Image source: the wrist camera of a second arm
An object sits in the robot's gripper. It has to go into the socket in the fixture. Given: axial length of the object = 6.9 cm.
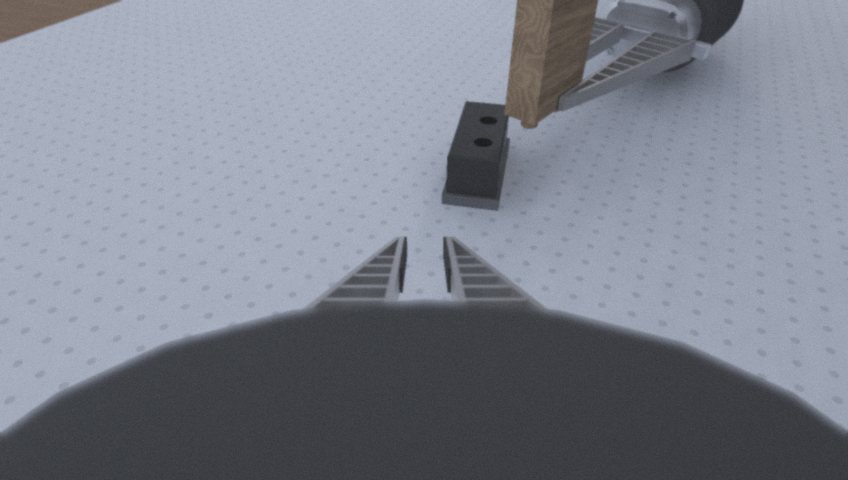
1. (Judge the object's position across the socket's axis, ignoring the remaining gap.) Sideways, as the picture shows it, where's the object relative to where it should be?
Too far right

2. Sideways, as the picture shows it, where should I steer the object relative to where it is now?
Further left

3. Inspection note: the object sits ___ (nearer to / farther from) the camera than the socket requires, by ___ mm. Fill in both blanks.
Farther from, 14.4 mm

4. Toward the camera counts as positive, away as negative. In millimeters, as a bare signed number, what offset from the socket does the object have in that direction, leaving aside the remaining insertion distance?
-14.4

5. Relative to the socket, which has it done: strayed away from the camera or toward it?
away

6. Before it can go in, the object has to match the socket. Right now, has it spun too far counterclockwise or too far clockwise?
clockwise
